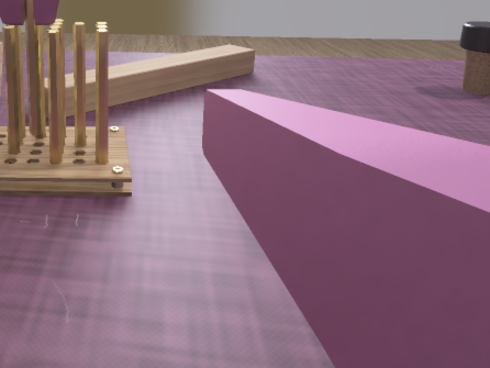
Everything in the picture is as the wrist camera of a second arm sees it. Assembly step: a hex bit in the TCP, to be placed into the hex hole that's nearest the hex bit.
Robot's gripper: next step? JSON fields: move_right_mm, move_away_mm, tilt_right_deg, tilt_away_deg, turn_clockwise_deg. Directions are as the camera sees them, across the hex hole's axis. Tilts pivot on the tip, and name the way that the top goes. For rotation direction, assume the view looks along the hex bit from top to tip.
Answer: {"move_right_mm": 0.0, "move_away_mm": 0.1, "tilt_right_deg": 0, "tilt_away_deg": 0, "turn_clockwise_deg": 0}
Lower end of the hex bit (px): (35, 133)
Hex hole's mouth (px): (35, 152)
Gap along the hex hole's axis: 9.0 mm
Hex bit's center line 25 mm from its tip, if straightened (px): (33, 81)
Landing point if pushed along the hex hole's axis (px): (36, 152)
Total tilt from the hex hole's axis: 0°
